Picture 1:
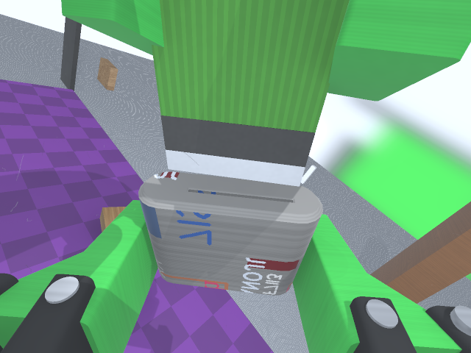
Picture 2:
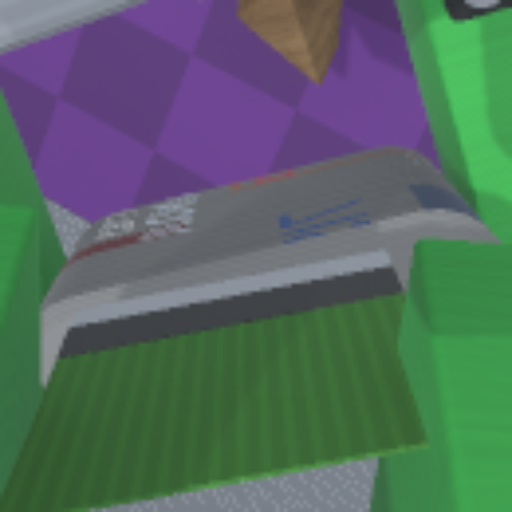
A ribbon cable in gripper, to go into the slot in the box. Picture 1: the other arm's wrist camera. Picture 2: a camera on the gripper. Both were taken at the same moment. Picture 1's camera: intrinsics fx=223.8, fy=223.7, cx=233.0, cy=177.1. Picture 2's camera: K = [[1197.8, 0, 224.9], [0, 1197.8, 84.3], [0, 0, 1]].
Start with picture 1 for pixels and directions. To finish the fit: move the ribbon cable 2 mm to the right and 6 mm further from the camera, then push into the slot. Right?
No. Roll the ribbon cable 3 degrees anticlockwise, as seen from its tail end. Then make that move, and push it straight in.
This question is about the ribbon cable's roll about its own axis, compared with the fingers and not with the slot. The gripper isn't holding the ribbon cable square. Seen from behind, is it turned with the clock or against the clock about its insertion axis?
It's turned against the clock.
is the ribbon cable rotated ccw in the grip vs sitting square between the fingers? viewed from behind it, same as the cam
yes
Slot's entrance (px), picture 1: (240, 194)
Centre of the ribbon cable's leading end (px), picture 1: (232, 176)
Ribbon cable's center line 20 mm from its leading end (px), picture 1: (241, 47)
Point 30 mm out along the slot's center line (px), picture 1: (256, 40)
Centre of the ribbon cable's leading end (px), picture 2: (231, 282)
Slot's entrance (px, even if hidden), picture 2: (231, 327)
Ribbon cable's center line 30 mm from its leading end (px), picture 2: (226, 465)
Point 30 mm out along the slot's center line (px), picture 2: (225, 490)
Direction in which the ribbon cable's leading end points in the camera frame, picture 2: [0.01, -0.14, 0.99]
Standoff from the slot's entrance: 10 mm
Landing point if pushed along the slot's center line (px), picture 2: (232, 249)
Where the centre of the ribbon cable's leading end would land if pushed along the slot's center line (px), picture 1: (229, 215)
